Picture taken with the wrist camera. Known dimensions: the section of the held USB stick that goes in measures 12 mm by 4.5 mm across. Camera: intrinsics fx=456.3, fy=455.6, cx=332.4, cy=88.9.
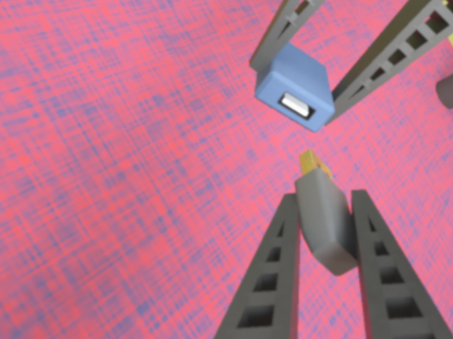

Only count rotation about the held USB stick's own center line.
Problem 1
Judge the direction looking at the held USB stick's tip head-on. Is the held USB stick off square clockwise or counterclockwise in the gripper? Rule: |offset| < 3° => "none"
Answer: Clockwise

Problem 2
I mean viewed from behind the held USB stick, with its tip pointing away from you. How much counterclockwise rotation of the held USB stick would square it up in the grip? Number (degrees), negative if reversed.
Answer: -31

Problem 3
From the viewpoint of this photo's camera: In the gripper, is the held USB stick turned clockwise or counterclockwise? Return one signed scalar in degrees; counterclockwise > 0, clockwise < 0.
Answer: 31

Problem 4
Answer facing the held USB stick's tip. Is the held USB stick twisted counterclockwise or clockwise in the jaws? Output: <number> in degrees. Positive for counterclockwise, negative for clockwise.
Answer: -31
